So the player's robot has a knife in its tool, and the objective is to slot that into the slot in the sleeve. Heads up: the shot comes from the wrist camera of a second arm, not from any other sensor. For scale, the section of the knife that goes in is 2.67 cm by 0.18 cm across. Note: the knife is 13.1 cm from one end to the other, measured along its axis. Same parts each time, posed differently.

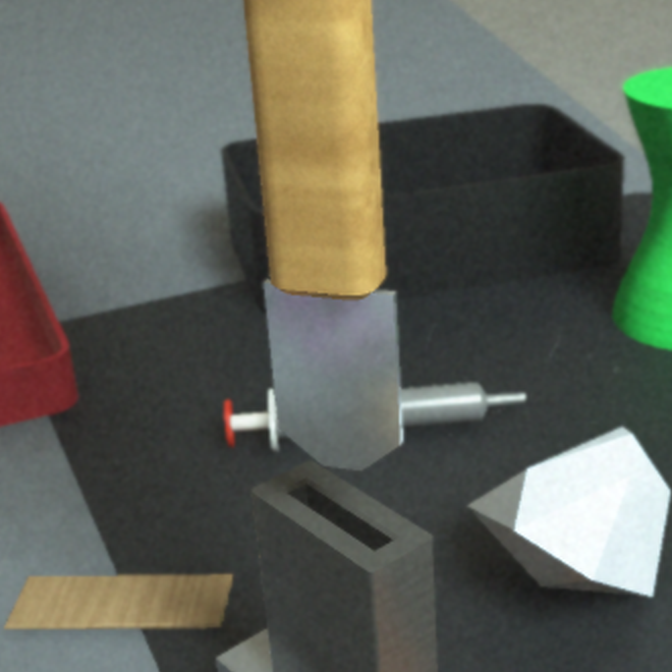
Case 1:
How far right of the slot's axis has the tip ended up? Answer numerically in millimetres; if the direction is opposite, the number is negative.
1.6

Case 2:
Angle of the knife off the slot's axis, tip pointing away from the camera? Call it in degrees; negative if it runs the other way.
0.0

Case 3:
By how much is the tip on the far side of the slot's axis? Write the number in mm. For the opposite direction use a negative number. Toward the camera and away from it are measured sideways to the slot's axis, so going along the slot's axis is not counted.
-5.9

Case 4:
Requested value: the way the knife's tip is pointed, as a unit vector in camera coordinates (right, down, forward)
[0.05, 0.89, 0.46]

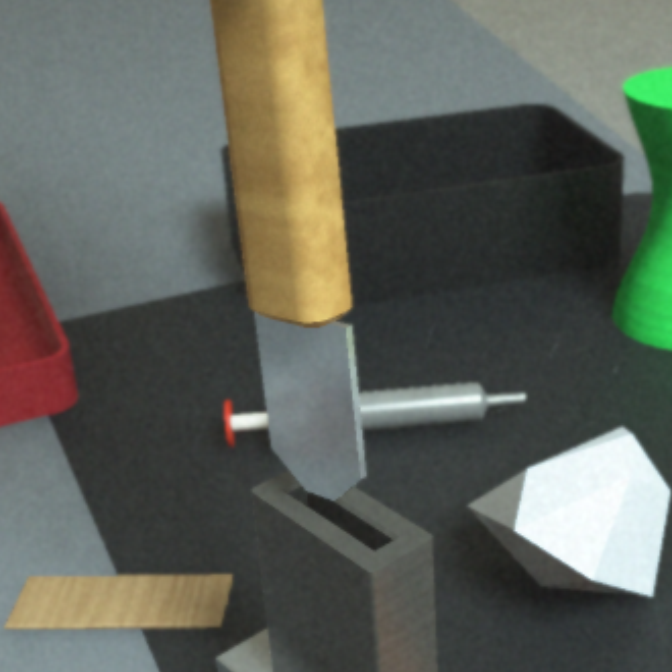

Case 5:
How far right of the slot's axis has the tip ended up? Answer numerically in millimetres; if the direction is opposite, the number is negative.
-3.4

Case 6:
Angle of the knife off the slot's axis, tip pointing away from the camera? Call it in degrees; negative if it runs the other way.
-5.9

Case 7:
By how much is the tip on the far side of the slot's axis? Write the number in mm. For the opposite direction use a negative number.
-1.8

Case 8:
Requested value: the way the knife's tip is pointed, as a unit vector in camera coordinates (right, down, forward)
[0.08, 0.93, 0.36]

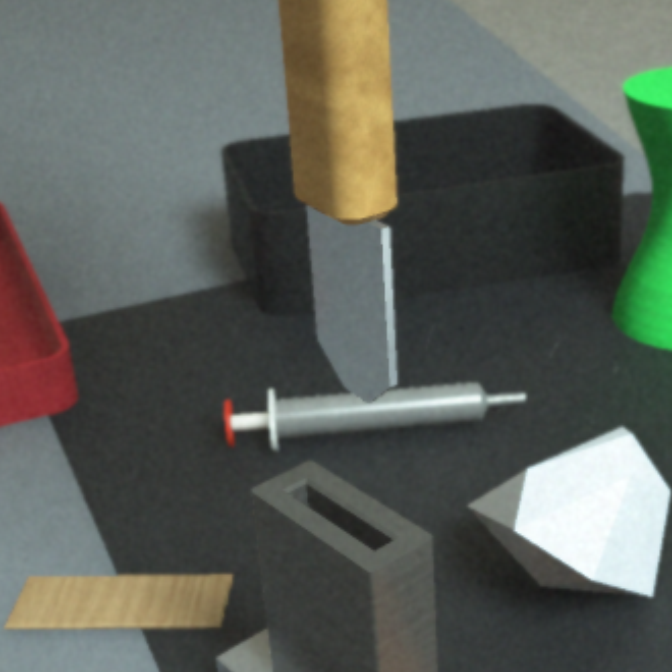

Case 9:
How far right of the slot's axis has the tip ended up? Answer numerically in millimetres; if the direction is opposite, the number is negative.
5.9

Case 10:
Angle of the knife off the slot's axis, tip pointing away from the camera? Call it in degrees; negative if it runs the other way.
0.0

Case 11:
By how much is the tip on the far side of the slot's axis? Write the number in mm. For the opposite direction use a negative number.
-0.6

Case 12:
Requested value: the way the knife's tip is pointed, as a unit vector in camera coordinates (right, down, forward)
[0.05, 0.89, 0.46]

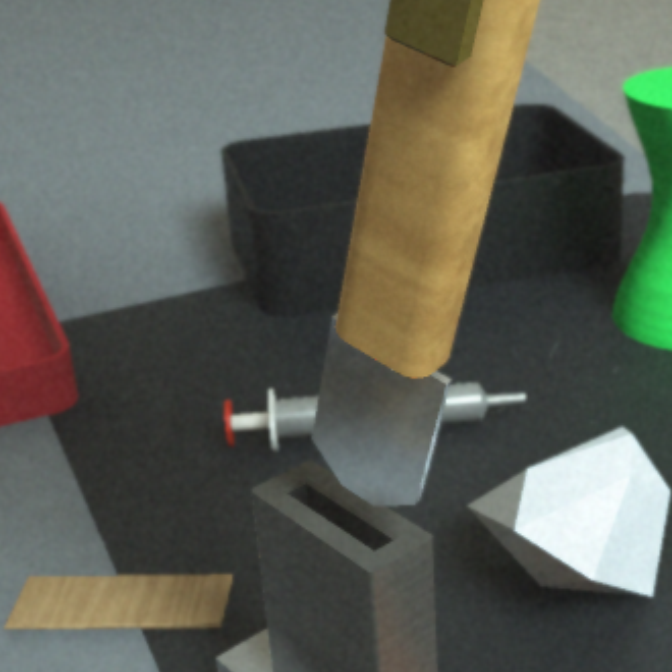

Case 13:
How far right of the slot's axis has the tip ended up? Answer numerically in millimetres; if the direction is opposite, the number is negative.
4.7

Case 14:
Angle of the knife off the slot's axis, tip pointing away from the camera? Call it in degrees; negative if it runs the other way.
14.2

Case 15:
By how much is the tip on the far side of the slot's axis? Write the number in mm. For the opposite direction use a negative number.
-7.0

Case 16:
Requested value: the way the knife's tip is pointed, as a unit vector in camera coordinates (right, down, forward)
[-0.16, 0.75, 0.64]

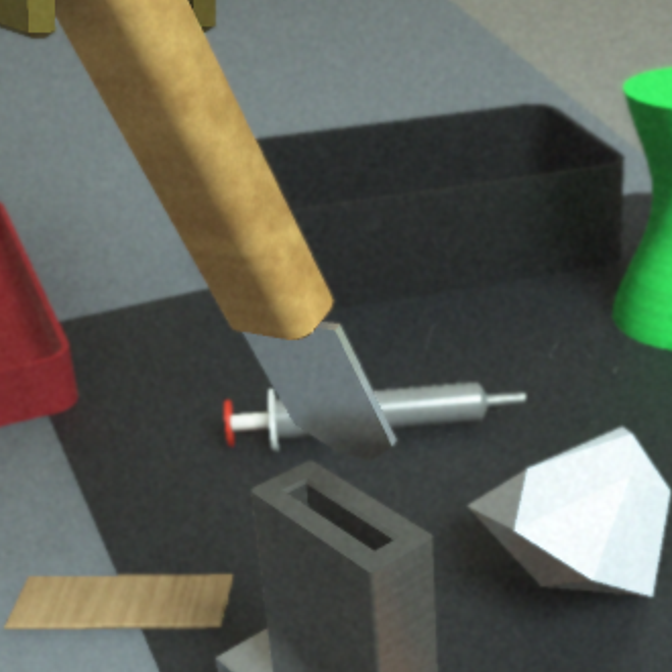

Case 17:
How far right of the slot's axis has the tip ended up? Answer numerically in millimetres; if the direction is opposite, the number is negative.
4.8

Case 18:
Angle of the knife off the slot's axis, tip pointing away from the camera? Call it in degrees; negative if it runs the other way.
12.6

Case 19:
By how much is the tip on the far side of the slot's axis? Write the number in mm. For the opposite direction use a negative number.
3.6

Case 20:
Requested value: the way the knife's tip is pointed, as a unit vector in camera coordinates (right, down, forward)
[0.33, 0.71, 0.62]

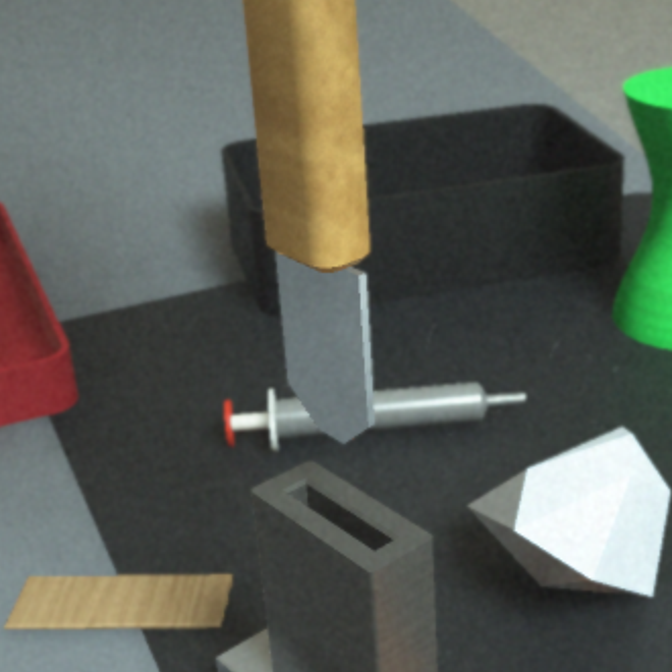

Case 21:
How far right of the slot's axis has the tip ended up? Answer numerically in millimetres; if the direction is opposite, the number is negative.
0.0

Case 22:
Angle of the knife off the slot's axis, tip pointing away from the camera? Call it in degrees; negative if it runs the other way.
0.0

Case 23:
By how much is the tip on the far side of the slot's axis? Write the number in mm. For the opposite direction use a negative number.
0.0

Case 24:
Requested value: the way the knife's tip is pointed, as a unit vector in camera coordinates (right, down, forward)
[0.05, 0.89, 0.46]

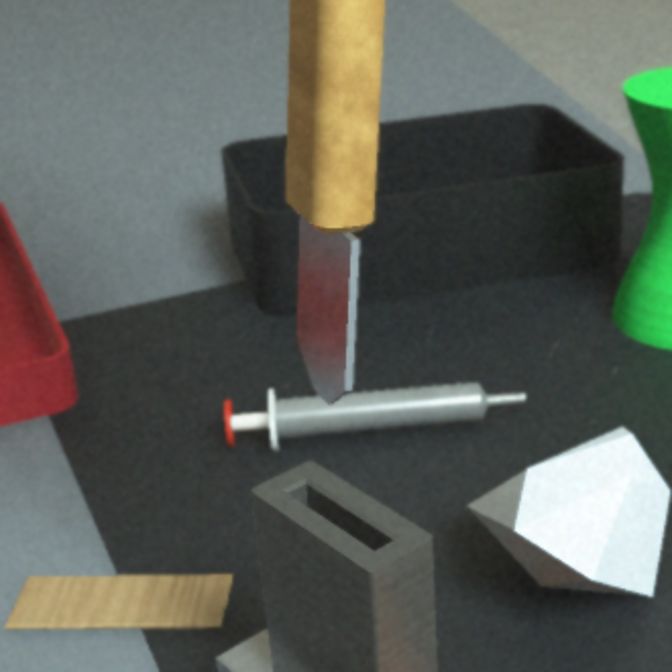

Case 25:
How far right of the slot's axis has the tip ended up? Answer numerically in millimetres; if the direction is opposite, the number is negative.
-1.5

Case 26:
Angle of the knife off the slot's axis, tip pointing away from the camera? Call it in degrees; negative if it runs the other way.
-1.2

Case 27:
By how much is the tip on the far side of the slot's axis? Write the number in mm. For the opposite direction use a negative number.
12.8

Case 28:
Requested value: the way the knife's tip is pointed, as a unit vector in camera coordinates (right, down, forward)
[-0.05, 0.90, 0.43]

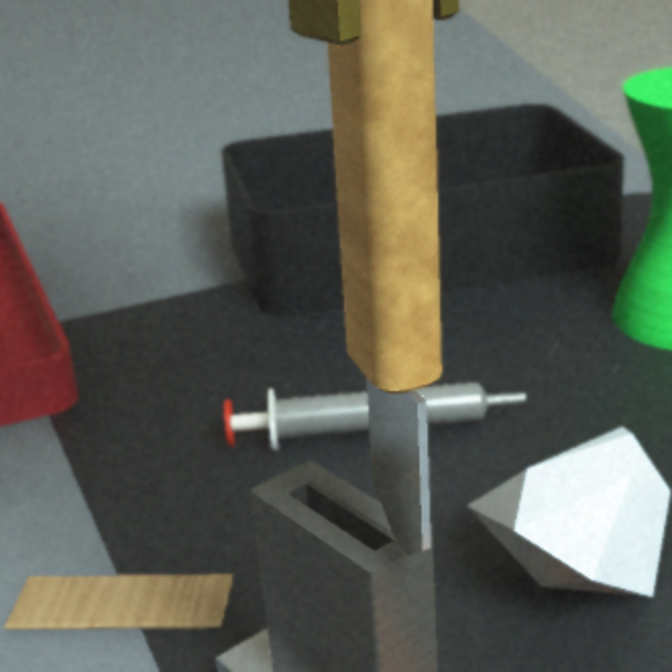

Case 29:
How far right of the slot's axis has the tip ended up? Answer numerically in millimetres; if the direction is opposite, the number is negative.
12.9

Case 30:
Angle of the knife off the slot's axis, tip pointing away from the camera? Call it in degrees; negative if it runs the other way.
1.3

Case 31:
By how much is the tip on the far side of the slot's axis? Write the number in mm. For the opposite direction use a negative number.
-15.9

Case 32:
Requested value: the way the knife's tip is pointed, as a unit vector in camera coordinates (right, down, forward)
[0.04, 0.88, 0.48]
